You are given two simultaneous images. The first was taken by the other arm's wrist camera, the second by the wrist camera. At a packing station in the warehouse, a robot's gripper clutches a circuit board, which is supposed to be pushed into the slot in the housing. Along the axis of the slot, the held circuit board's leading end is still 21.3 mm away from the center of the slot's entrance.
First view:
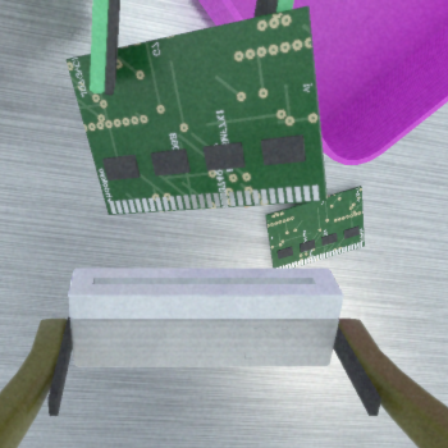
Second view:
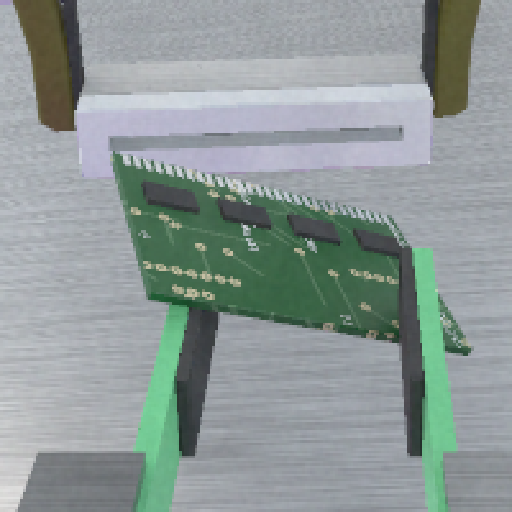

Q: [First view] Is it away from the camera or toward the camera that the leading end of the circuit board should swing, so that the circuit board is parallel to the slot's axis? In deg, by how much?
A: Away, 3 degrees
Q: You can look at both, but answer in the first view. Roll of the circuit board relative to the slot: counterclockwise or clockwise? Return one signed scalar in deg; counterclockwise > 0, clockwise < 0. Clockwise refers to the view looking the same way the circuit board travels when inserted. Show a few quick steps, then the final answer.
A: Across its leading end, its midline runs from (112, 214) to (323, 200)
Matched to the slot, that would run from (100, 231) to (321, 183)
So it's rolled about 25° clockwise
So: -25
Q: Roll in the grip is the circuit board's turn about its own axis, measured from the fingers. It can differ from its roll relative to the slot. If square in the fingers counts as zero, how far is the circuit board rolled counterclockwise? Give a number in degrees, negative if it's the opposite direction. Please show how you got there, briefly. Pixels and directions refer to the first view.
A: Across its leading end, its midline runs from (112, 214) to (323, 200)
Square in the fingers, that would run from (100, 232) to (321, 182)
So it's rolled about 26° clockwise
So: -26
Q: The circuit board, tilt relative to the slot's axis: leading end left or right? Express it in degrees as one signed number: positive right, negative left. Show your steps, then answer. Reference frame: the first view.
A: Leading end at (208, 207)
30 mm back along its center line: (184, 84)
If it were straight, that would be at (215, 82)
The difference has a component of 31.2 px left
At about 4.43 px/mm, that's 31.2 / 4.43 = 7.0 mm
Its rear end leans asin(7.0 / 30) = 13° that way, so its leading end points right
So: 13
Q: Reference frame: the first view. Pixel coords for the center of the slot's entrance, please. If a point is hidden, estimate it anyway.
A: (203, 281)
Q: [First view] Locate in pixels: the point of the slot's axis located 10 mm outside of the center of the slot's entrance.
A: (205, 247)
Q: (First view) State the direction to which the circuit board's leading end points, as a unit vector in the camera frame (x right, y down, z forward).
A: [0.23, 0.86, 0.45]
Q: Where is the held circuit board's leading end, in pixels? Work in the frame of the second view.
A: (258, 188)
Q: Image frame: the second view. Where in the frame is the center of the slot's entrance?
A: (257, 138)
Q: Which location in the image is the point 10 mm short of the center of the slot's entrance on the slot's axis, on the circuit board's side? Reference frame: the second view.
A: (258, 162)
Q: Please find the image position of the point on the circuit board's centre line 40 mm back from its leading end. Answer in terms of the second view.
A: (320, 324)
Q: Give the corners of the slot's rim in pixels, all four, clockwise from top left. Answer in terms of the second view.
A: (108, 137), (403, 126), (402, 140), (109, 151)
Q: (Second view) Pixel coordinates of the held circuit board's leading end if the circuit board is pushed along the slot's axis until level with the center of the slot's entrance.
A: (257, 136)
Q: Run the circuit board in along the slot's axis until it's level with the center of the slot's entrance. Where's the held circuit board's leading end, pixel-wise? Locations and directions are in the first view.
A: (204, 281)
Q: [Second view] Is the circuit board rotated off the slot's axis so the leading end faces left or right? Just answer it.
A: Left
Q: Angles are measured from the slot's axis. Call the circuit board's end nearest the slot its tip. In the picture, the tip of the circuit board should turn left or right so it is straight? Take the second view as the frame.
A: right
